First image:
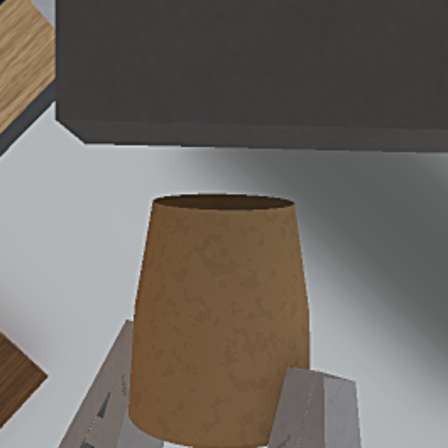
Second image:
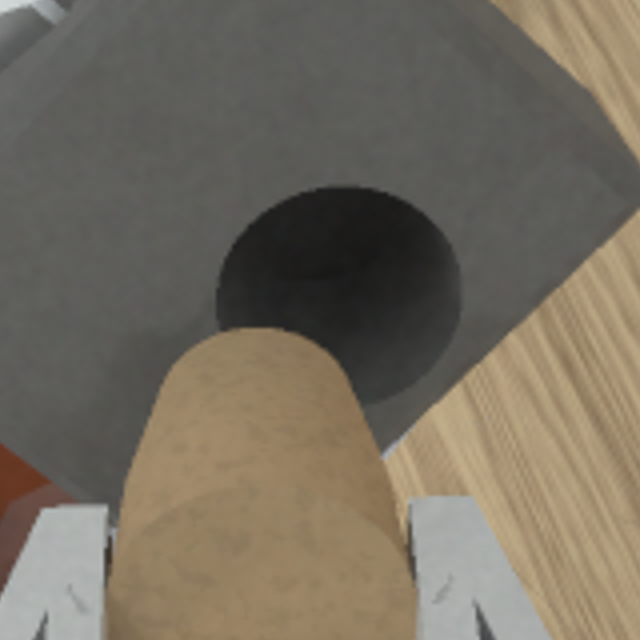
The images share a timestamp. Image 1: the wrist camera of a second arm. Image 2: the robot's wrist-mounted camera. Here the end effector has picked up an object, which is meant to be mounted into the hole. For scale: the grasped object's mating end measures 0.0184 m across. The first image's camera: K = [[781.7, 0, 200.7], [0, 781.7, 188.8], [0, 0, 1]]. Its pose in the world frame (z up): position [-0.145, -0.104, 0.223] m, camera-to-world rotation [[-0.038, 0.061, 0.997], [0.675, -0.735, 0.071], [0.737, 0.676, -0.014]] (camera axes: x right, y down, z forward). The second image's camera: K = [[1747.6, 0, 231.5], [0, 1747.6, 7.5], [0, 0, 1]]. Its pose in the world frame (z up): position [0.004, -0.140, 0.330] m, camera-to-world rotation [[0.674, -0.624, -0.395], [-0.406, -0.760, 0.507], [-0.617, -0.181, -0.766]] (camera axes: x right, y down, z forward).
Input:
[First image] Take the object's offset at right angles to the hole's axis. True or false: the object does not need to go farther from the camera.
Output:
False
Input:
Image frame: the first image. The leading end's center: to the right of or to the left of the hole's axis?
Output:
right
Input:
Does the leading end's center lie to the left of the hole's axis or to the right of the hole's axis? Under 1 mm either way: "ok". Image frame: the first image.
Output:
right
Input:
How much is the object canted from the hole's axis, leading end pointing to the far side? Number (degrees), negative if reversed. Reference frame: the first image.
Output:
+3
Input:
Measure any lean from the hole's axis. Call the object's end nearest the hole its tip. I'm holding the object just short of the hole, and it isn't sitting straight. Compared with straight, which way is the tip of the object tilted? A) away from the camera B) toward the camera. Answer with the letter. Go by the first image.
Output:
A
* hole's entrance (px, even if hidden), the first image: [209, 123]
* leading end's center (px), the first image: [223, 201]
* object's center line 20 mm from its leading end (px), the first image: [220, 387]
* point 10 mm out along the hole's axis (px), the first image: [206, 210]
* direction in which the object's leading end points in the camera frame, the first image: [0.02, -0.99, -0.10]
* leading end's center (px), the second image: [256, 415]
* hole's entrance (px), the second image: [339, 300]
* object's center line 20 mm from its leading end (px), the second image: [260, 591]
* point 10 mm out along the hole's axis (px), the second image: [354, 364]
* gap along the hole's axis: 7 mm
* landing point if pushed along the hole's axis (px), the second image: [250, 365]
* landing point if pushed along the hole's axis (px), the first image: [225, 130]
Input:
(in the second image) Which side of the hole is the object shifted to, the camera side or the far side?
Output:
The far side, 4 mm.
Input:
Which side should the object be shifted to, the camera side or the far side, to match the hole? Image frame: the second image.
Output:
The camera side, 4 mm.
